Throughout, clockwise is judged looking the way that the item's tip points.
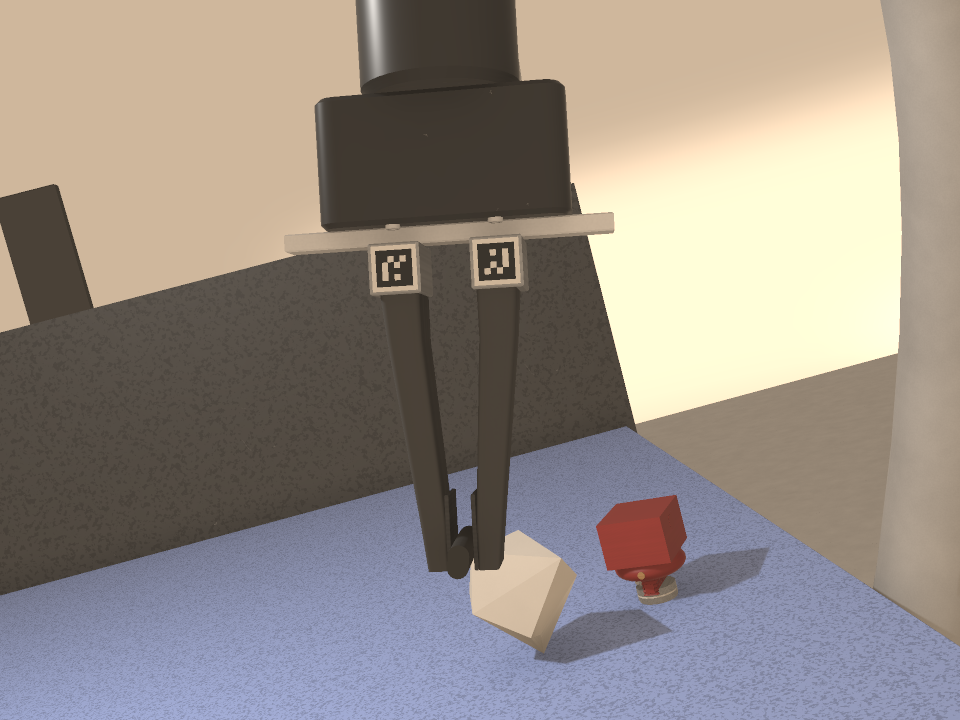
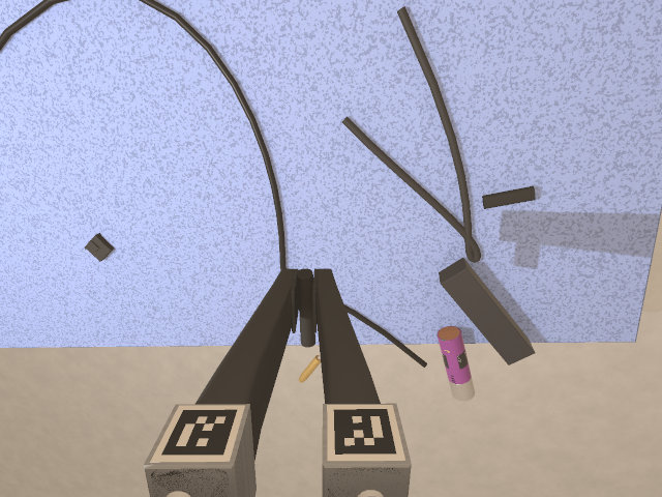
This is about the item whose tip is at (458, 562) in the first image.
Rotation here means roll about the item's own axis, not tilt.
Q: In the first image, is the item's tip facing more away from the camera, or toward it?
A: Toward
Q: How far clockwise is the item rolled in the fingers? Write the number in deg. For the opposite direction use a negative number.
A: -8
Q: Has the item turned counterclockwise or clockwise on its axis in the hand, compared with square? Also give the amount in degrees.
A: 8° counterclockwise
